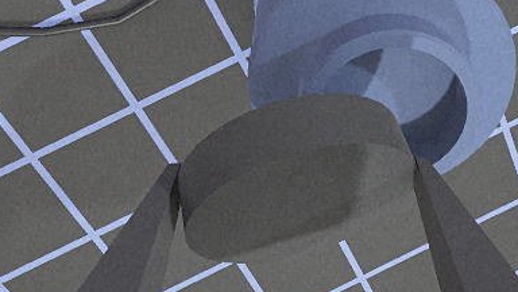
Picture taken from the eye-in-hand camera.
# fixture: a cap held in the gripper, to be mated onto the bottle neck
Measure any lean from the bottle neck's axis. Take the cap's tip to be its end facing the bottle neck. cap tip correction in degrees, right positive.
10

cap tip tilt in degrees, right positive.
-10

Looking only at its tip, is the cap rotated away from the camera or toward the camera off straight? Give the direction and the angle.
Toward the camera, 27°

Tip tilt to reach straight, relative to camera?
27° away from the camera.

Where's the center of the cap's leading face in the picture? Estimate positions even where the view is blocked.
[291, 161]

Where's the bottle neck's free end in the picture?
[391, 115]

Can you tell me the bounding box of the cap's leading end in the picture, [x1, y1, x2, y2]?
[177, 92, 397, 215]

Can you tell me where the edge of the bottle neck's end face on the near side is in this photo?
[383, 36]

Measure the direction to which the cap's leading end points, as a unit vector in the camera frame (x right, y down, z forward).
[-0.26, -0.71, 0.66]

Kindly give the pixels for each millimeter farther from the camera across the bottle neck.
3.5

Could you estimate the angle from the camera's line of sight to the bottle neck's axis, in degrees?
34

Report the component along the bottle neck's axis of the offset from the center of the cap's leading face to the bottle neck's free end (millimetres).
14.7

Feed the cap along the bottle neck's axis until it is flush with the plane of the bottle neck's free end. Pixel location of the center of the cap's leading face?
[291, 124]
